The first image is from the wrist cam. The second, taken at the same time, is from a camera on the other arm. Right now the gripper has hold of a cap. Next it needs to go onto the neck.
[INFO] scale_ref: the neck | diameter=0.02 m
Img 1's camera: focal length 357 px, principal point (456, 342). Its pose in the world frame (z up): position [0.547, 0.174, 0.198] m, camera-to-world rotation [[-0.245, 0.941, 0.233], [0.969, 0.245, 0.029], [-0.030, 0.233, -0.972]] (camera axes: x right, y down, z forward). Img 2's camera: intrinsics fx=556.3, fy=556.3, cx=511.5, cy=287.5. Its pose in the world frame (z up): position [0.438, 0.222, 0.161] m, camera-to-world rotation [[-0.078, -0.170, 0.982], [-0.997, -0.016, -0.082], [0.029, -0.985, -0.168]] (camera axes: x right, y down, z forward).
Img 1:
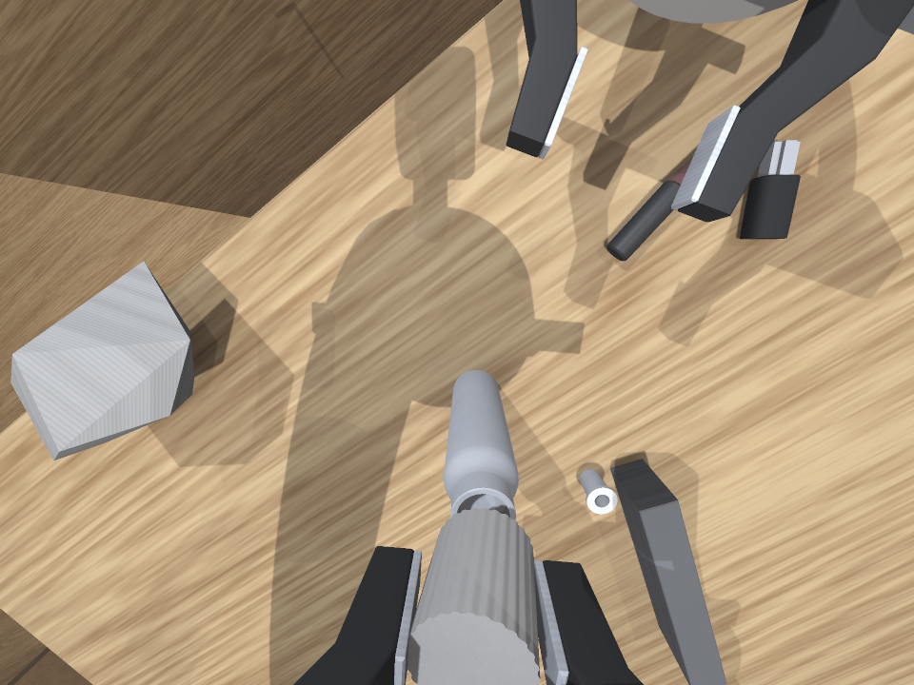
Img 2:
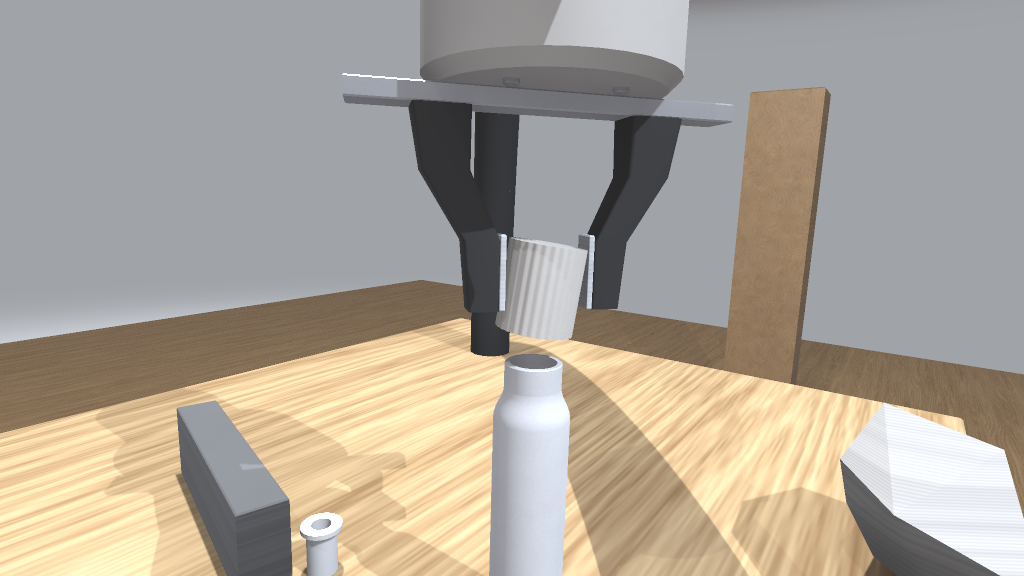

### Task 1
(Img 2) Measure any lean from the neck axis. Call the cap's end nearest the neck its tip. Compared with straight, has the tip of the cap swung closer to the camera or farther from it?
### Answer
closer
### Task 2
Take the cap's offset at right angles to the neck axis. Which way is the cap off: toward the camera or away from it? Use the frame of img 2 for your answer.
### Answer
Away from the camera, 1.4 mm.
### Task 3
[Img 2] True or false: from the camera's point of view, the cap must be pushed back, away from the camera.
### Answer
False
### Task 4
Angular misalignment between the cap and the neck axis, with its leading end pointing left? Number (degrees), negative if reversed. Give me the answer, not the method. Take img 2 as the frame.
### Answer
8
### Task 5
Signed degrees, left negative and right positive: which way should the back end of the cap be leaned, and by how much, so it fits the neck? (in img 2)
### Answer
-8°
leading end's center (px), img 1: (484, 550)
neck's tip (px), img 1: (483, 517)
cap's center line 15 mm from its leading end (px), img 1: (478, 599)
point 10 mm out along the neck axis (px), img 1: (484, 542)
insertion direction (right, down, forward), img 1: [0.03, -0.23, 0.97]
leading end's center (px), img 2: (533, 329)
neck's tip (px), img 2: (533, 361)
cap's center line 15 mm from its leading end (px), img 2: (540, 286)
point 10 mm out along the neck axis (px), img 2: (534, 333)
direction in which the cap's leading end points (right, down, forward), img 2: [-0.16, 0.98, 0.14]
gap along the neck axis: 11.0 mm
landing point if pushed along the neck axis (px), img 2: (532, 360)
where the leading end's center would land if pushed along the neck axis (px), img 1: (482, 521)
